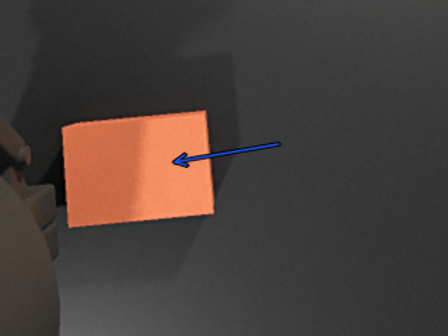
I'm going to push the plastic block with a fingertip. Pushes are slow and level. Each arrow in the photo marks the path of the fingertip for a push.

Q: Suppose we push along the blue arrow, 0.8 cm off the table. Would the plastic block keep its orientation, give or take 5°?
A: Yes.

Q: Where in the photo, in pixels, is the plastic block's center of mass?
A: (141, 165)

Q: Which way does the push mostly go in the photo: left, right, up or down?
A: left
